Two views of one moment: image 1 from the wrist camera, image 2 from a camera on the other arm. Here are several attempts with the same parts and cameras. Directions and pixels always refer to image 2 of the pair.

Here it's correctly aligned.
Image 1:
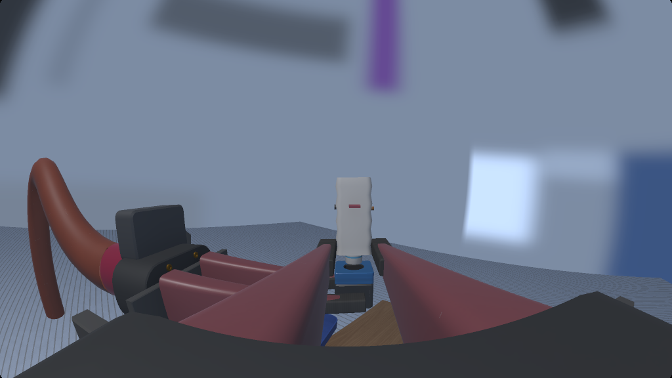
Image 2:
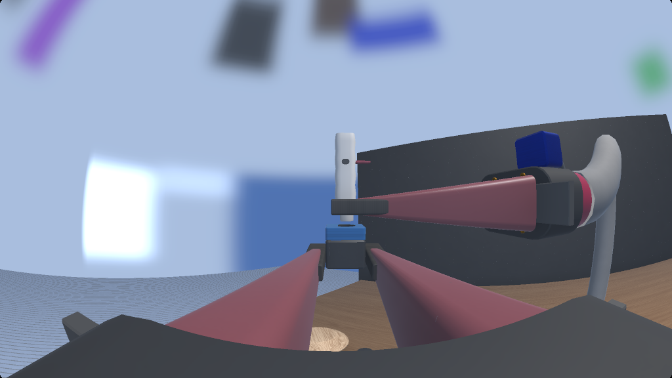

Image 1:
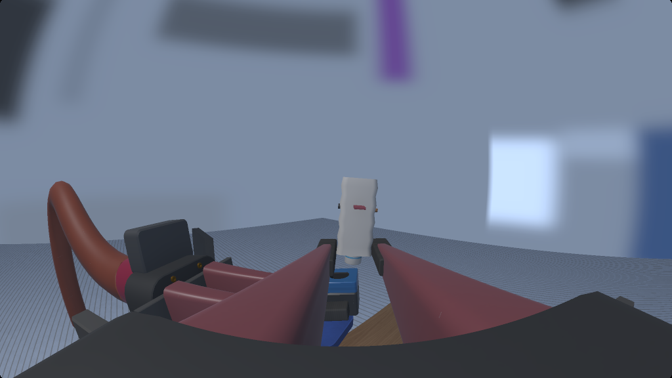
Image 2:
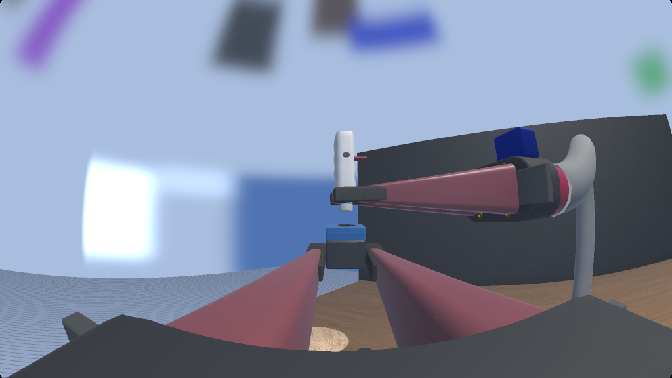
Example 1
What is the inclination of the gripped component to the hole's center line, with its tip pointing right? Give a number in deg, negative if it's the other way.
1
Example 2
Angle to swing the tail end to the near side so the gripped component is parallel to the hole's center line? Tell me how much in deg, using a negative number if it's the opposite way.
8
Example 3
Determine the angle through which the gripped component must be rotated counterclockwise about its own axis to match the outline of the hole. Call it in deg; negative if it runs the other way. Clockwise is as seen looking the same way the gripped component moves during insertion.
-6
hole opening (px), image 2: x=344, y=225
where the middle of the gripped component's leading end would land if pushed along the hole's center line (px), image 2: x=344, y=224
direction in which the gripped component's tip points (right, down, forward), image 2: [0.01, 0.98, -0.19]
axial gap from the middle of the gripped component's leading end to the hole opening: 8 mm

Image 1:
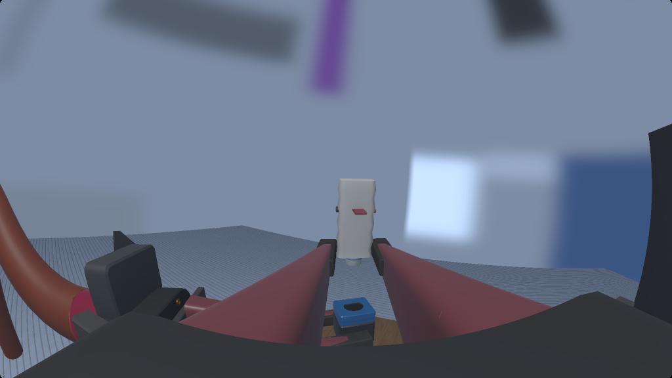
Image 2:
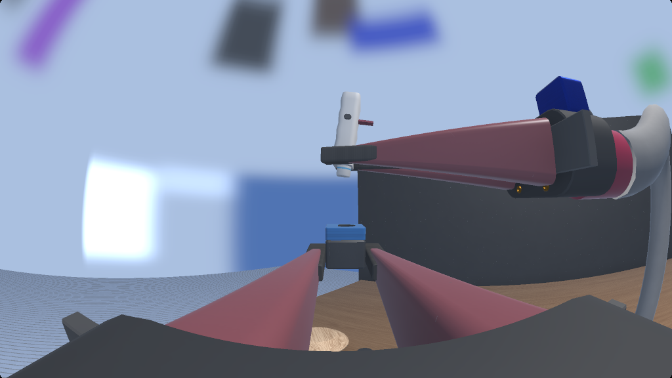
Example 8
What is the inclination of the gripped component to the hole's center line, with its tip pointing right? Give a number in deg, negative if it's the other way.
-8
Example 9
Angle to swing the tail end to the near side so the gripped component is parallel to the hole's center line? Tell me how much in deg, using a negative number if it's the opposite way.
1
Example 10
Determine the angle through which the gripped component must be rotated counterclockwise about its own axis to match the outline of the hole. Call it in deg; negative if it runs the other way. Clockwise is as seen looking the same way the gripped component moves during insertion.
7
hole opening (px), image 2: x=344, y=225
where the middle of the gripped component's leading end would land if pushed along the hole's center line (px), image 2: x=341, y=225
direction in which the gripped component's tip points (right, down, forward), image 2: [-0.14, 0.99, -0.05]
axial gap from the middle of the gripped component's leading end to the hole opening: 29 mm
